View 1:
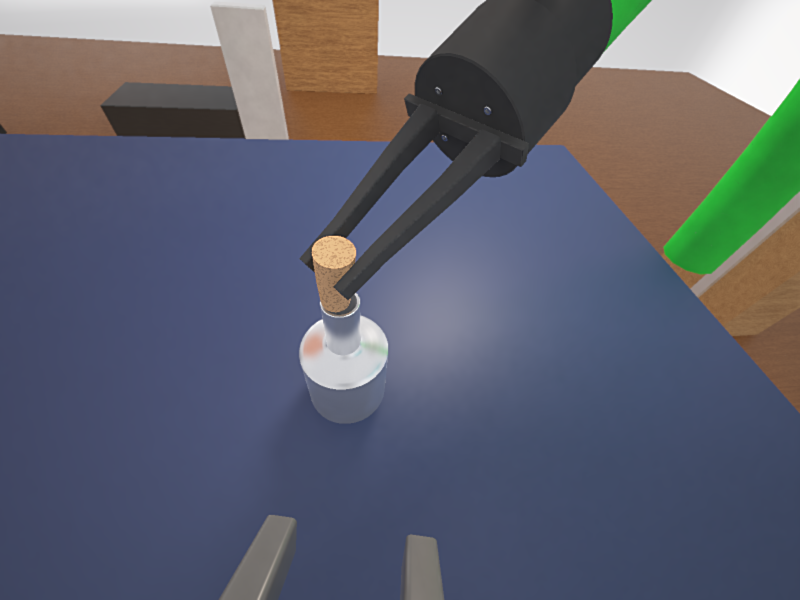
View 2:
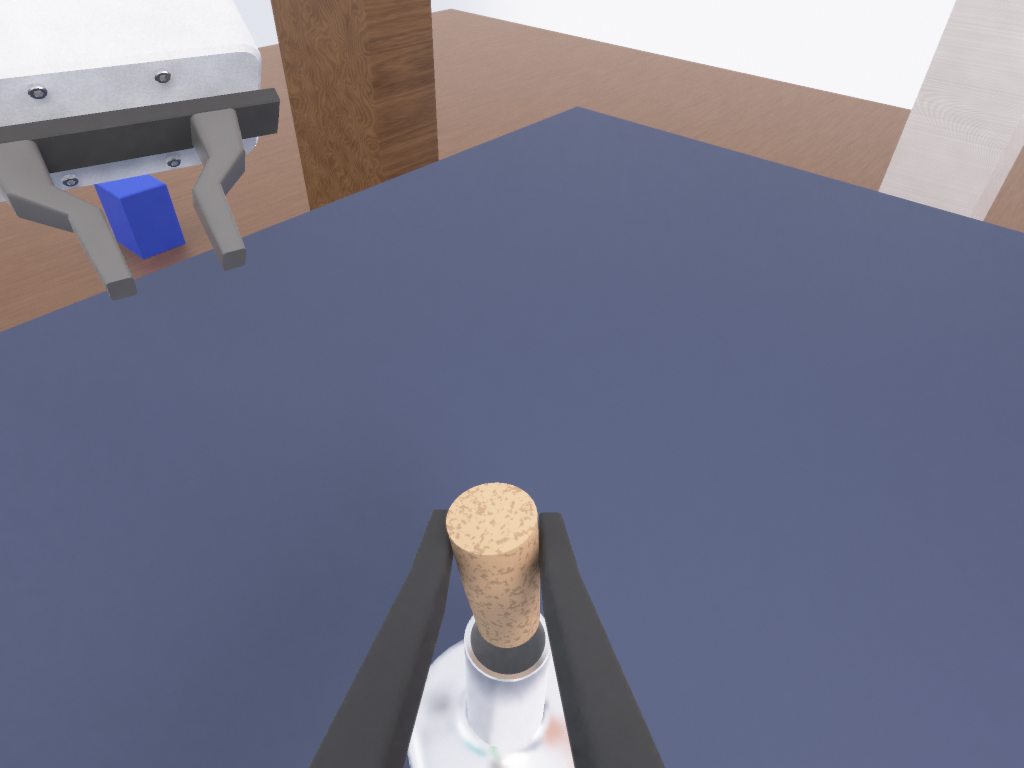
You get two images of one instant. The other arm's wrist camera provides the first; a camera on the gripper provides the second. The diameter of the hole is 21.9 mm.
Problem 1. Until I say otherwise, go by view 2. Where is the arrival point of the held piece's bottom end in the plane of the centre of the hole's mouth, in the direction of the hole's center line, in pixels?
(508, 626)

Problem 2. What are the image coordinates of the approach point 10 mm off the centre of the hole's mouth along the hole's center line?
(508, 619)

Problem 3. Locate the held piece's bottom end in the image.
(508, 618)

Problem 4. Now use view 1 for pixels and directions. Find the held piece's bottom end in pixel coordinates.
(335, 299)

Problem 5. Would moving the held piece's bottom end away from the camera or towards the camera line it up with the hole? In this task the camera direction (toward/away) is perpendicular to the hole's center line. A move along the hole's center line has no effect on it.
Away

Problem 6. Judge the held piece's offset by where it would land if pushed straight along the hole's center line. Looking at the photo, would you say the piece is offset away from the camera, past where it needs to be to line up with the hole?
No

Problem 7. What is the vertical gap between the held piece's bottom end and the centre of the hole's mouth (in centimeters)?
0.45 cm

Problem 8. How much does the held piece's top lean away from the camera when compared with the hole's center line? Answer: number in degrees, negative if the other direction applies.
-6

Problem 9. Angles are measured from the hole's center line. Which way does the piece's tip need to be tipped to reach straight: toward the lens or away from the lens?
Toward the lens, by 6°.

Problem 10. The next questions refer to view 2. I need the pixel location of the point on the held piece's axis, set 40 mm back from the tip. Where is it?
(493, 530)

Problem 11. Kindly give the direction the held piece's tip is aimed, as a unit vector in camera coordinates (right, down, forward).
[0.09, 0.78, 0.62]

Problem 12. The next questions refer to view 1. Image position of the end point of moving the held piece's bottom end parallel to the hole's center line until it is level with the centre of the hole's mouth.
(335, 304)

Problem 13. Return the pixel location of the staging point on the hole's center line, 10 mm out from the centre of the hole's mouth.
(339, 291)

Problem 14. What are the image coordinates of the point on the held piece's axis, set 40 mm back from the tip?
(334, 258)

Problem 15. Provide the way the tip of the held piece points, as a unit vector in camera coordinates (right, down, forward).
[-0.14, 0.56, 0.82]

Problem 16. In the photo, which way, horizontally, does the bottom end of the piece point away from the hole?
Left

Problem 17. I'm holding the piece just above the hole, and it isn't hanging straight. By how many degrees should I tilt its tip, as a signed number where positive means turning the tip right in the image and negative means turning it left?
3°

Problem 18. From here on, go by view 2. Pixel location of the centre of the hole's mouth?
(508, 637)

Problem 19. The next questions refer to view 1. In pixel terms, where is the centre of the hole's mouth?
(340, 301)

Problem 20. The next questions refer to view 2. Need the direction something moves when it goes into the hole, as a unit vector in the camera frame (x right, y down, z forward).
[-0.02, 0.76, 0.65]

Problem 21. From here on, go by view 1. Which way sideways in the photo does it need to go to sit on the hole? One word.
right

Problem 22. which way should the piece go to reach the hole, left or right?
right

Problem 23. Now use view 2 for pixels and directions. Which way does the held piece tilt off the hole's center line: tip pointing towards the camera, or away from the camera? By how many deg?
Towards, 1°

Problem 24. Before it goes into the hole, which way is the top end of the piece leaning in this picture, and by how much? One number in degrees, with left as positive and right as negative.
6°

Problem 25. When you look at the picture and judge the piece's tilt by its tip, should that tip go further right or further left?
The tip should go further left.
